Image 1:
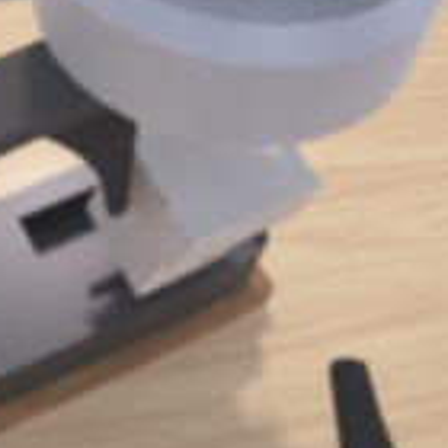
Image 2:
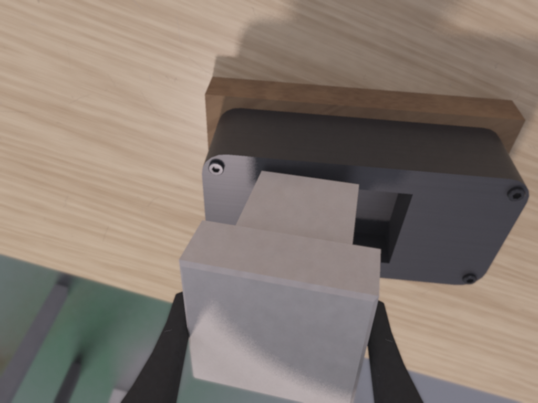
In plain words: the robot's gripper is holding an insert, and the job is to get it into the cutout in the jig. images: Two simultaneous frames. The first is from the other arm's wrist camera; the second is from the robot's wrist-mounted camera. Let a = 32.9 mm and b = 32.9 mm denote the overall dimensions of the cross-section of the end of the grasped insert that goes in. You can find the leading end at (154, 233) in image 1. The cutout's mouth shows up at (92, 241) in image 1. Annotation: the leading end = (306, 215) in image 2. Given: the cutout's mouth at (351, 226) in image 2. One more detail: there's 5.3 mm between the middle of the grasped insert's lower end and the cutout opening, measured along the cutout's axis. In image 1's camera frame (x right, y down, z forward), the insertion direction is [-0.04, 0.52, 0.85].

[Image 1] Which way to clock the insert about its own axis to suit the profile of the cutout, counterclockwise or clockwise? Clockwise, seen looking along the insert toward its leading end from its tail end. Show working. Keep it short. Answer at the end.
Across its leading end, its midline runs from (130, 193) to (178, 275)
Matched to the cutout, that would run from (132, 192) to (177, 275)
So it's rolled about 2° counterclockwise
Answer: Clockwise
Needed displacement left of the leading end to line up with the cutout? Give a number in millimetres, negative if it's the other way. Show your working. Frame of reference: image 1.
Leading end at (154, 233), cutout at (92, 241)
Gap along the axis ≈ 5.3 mm
Pushed straight in, it lands at (152, 241)
Its miss has a component of 59.2 px right
Scale that way ≈ 3.07 px/mm
Offset = 59.2 / 3.07 = 19.3 mm
Answer: 19.3
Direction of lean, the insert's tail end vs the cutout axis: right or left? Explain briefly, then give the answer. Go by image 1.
Leading end at (154, 233)
50 mm back along its center line: (207, 156)
If it were straight, that would be at (175, 148)
The difference has a component of 32.9 px right
At about 3.68 px/mm, that's 32.9 / 3.68 = 8.9 mm
Its tail end leans asin(8.9 / 50) = 10° that way, so its leading end points left
Answer: Right
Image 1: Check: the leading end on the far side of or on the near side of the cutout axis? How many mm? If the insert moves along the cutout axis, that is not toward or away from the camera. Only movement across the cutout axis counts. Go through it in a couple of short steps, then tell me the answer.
Image 1: leading end at (154, 233), cutout at (92, 241)
Image 2: leading end at (306, 215), cutout at (351, 226)
Let g be the gap along the axis, d the offset away from image 1's camera, and s the offset to the right in image 1
s ≈ 19.3 mm
In image 1 it looks 4.6 mm out along the axis: 0.45 g + 0.89 d - 0.07 s = 4.6
In image 2 it looks -5.0 mm out along the axis: 0.7 g + 0.46 d - 0.55 s = -5.0
Solving: g = 5.4 mm, d = 3.9 mm
Answer: Far side, 3.9 mm
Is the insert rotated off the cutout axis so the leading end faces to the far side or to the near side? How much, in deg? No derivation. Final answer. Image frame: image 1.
0 degrees
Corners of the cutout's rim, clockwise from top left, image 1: (16, 217), (115, 176), (169, 264), (67, 311)
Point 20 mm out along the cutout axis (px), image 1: (95, 211)
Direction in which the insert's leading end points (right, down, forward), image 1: [-0.21, 0.48, 0.85]
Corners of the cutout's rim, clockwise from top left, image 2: (307, 184), (413, 194), (389, 263), (298, 254)
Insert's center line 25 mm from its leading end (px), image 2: (293, 261)
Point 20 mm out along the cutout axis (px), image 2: (354, 267)
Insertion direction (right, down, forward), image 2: [0.09, -0.66, 0.75]
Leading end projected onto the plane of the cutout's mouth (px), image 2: (306, 205)
